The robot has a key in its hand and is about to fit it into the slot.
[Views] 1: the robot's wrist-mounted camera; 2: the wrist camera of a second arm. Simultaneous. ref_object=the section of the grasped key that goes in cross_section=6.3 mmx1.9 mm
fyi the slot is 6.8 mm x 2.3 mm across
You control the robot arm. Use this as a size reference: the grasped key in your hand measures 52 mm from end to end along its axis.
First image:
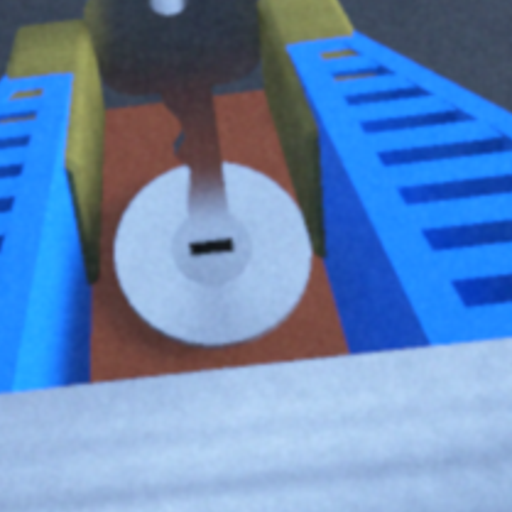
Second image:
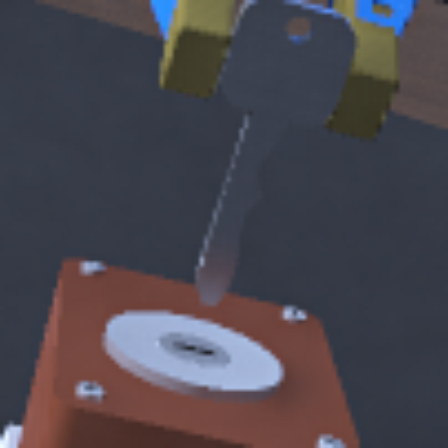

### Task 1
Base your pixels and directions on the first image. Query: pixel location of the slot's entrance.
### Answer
(211, 247)
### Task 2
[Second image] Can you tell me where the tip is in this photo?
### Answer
(207, 302)
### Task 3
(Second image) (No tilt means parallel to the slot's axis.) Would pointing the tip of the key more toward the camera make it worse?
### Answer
No
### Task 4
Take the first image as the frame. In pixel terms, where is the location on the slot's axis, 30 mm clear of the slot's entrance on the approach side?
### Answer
(199, 143)
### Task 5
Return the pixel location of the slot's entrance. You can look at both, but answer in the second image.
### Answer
(194, 349)
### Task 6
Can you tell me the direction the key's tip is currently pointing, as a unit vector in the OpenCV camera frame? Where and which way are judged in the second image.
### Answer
[-0.26, 0.83, 0.50]
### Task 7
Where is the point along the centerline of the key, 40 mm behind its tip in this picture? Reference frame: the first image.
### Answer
(176, 42)
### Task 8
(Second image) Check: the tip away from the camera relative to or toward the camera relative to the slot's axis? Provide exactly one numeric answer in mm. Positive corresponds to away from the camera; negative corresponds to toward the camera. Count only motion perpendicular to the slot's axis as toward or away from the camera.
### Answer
1
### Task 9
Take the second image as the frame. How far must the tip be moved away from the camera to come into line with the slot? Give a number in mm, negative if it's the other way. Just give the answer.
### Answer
-1
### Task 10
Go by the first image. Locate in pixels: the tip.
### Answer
(209, 229)
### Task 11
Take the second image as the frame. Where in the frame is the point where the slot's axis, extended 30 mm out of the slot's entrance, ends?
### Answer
(243, 177)
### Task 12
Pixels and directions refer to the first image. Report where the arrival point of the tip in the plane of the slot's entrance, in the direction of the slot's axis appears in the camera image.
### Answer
(211, 253)
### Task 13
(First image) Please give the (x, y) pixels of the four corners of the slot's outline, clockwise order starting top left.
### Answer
(188, 242), (232, 237), (234, 251), (190, 256)
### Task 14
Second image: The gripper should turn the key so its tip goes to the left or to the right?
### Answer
So the tip goes to the right.
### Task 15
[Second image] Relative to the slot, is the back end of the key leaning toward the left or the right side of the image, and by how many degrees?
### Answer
Toward the right side, 2 degrees
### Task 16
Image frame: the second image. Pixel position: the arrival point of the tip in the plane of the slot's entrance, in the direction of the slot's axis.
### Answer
(194, 347)
